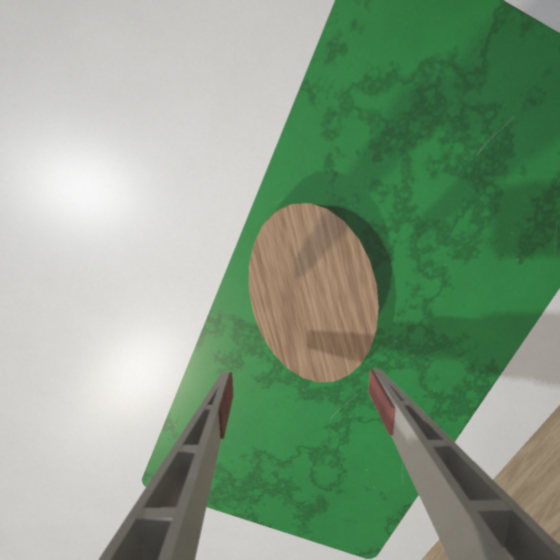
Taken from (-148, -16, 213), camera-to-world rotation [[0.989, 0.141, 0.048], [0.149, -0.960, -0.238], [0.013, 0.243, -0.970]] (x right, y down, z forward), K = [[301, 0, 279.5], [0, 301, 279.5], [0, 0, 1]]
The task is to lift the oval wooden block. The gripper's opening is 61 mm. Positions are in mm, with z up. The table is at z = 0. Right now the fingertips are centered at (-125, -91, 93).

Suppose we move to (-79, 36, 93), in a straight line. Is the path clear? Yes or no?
Yes

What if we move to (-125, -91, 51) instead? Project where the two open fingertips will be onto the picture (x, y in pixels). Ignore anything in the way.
(243, 342) and (347, 340)

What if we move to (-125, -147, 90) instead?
(221, 477) and (342, 474)

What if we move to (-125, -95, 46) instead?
(243, 345) and (344, 343)

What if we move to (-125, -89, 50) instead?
(243, 337) and (347, 335)
